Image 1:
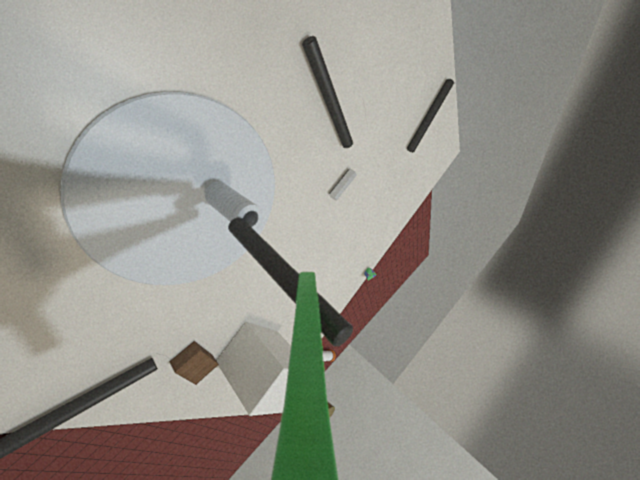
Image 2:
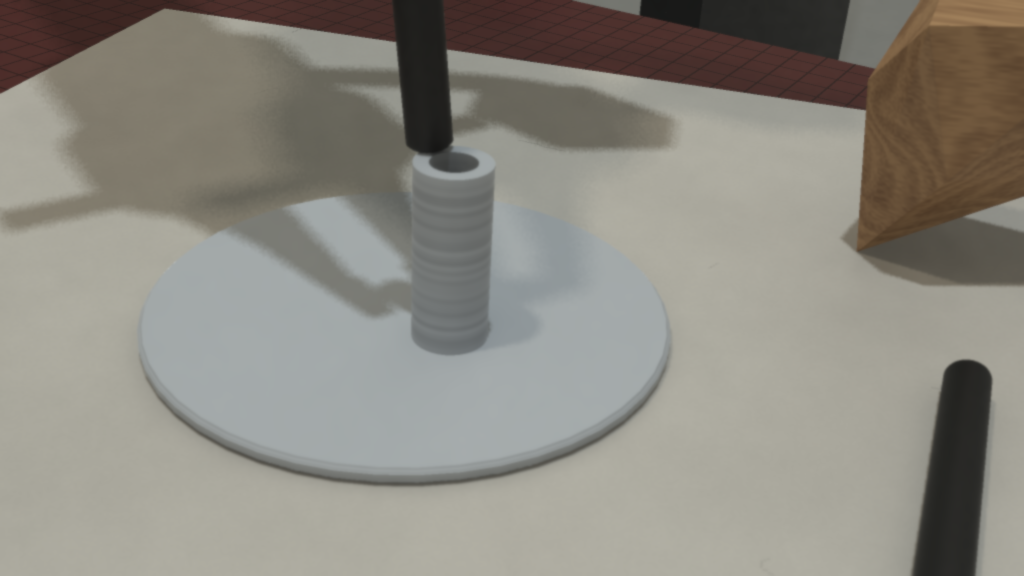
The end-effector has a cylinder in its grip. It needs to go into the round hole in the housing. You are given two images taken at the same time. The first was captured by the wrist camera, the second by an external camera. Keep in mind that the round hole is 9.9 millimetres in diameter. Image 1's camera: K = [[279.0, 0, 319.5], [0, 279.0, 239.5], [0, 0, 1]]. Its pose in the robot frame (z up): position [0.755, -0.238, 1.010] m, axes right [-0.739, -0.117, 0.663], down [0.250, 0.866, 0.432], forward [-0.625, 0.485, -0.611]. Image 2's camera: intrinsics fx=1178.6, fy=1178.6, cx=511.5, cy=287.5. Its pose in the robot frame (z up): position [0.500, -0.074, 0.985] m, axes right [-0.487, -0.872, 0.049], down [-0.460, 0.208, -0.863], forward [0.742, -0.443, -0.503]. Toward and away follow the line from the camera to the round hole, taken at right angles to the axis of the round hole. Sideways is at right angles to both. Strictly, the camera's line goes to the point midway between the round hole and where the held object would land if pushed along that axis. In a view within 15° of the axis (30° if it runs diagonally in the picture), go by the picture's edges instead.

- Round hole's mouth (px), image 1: (250, 219)
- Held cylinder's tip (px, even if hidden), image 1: (236, 224)
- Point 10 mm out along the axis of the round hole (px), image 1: (260, 226)
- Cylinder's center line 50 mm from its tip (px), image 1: (292, 283)
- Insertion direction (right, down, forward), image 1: [-0.66, -0.43, 0.61]
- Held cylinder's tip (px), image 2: (429, 144)
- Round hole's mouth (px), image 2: (454, 162)
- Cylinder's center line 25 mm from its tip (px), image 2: (419, 23)
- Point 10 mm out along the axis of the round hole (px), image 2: (455, 114)
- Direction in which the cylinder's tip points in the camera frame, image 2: [0.04, 0.85, 0.53]
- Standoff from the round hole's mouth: 1 mm
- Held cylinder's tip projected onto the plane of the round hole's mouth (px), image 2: (429, 146)
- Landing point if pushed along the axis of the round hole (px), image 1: (235, 224)
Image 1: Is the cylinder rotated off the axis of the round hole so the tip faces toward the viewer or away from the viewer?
Toward
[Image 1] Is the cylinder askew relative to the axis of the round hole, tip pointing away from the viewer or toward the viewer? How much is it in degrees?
Toward, 3.2°
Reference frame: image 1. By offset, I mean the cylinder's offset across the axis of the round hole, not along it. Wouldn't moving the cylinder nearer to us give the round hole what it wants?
No
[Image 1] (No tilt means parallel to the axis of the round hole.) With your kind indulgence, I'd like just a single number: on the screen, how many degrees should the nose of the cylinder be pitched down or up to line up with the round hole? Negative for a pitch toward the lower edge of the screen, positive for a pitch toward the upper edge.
-4.3°
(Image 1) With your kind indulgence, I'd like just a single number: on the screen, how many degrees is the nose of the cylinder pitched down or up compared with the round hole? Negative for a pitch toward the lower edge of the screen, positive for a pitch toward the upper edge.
+4.3°
